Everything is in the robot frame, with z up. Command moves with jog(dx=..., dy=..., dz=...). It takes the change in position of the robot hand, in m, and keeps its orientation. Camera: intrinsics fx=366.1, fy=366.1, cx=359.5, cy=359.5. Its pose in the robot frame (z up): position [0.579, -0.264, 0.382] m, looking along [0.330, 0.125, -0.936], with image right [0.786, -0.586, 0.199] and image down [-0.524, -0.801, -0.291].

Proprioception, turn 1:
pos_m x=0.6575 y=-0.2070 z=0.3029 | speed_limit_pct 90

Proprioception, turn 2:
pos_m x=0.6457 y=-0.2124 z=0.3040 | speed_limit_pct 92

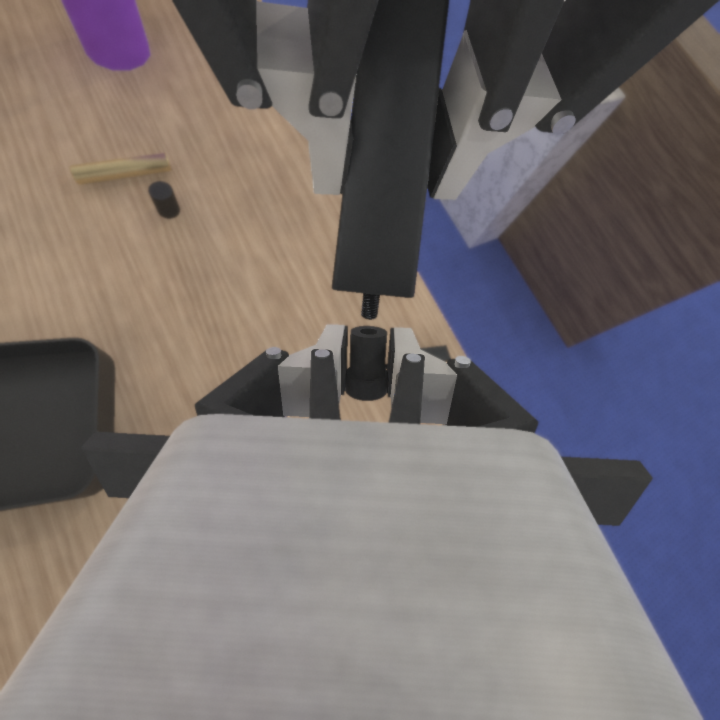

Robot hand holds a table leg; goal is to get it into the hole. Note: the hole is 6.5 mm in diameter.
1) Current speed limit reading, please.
92%
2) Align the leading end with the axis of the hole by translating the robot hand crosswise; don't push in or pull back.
jog(dx=0.0002, dy=-0.0001, dz=0.0000)
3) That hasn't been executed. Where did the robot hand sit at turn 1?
x=0.6575 y=-0.2070 z=0.3029
